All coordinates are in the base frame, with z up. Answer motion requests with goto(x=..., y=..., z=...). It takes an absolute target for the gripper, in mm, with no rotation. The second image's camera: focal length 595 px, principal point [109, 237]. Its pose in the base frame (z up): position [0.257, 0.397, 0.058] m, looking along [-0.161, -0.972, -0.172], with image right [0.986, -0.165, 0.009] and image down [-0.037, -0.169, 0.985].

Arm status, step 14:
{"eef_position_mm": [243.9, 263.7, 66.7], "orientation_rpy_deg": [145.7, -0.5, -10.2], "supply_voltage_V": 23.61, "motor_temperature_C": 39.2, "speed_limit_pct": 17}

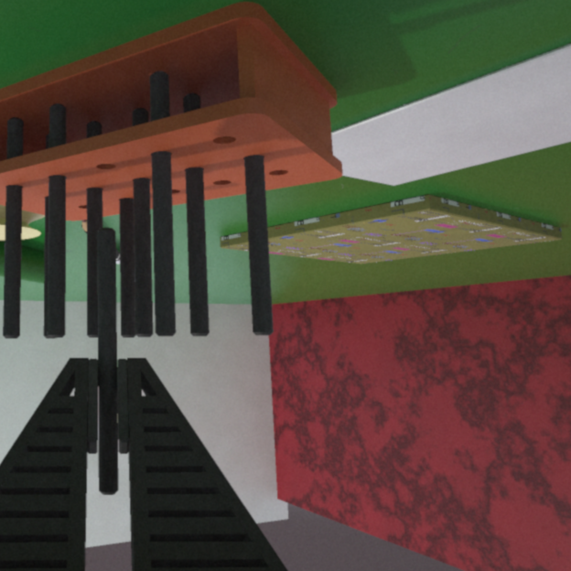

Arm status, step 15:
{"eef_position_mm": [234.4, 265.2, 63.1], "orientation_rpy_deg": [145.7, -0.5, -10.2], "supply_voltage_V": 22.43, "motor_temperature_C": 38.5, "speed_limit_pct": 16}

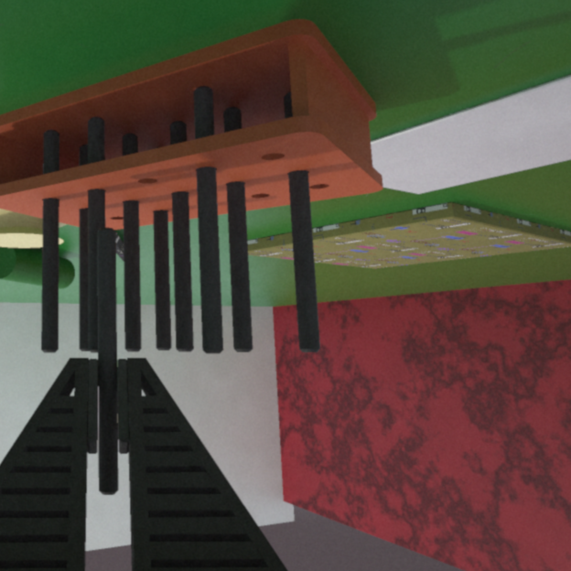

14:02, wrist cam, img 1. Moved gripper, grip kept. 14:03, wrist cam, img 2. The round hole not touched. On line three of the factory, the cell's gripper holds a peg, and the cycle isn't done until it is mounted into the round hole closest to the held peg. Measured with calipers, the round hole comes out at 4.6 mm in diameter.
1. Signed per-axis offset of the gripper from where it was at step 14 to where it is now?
[-9.5, 1.5, -3.6]

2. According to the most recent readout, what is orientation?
[145.7, -0.5, -10.2]

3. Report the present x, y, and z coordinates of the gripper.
[234.4, 265.2, 63.1]
